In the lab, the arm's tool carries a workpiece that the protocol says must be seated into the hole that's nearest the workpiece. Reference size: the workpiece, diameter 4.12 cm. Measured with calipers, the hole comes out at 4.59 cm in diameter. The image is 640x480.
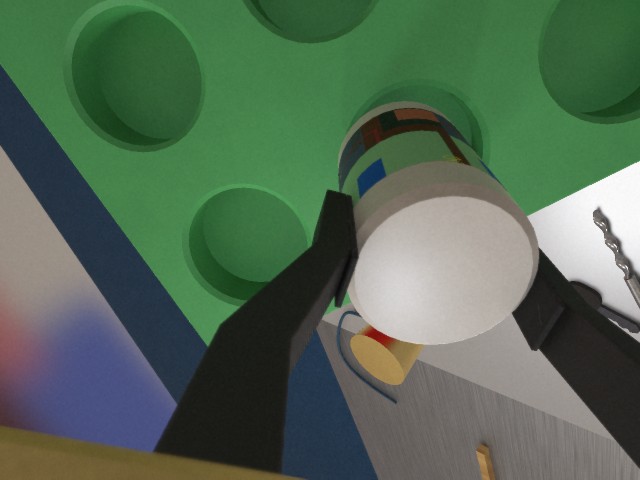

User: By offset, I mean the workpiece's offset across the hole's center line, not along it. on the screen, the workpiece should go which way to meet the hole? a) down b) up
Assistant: b
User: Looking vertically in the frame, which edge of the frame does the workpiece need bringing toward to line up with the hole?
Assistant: The top edge
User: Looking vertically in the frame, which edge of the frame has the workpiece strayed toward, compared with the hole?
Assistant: The bottom edge
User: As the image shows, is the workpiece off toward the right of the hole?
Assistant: No
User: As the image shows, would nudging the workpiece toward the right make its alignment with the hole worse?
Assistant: No
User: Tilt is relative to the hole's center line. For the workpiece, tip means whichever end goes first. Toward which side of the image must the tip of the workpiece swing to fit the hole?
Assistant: Right
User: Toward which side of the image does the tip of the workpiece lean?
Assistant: Left
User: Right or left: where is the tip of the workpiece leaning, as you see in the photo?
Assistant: left
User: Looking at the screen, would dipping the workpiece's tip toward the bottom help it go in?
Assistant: Yes
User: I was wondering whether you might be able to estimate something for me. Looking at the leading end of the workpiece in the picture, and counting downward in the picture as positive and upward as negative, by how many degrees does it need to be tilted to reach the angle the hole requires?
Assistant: +10.1°
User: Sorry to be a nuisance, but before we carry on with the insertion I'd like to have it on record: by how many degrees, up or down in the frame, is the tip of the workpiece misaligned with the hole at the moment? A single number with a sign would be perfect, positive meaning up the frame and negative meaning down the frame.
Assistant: +10.1°
